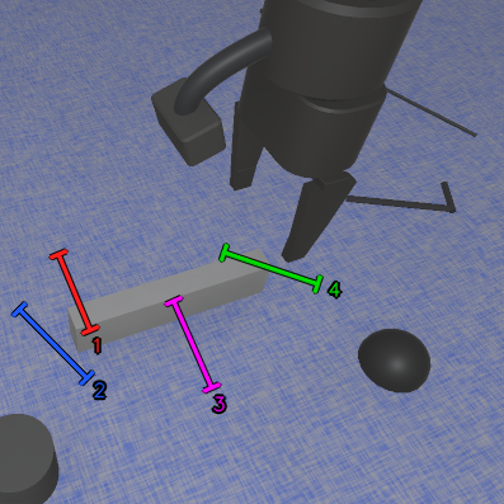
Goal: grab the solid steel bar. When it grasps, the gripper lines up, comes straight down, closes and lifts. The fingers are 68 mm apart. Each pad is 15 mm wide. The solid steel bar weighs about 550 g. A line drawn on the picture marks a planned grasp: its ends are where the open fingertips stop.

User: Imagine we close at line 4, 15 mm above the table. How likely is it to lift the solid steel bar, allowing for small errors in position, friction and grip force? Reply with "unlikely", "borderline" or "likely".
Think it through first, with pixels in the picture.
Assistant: Open fingertips: [224, 252] and [317, 284]
Way in: clear.
The fingers overlap it by 15 mm from their tips.
They only catch its edge, so the first finger pushes it aside.
Answer: unlikely
